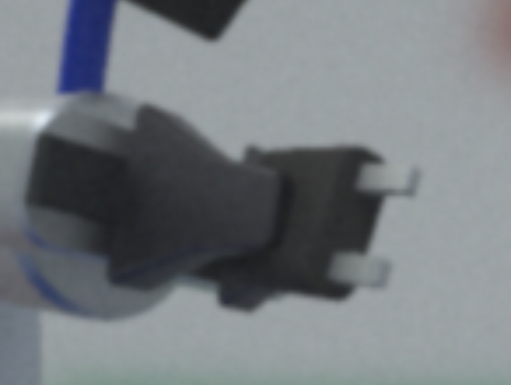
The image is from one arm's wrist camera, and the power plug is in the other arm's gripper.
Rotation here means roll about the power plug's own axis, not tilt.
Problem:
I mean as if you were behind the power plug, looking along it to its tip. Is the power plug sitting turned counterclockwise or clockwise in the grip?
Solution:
Counterclockwise
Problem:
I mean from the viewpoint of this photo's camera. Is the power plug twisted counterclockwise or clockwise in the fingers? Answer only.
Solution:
Clockwise
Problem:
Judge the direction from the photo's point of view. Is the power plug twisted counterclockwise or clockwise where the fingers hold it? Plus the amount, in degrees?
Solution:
Clockwise, 7.9 degrees
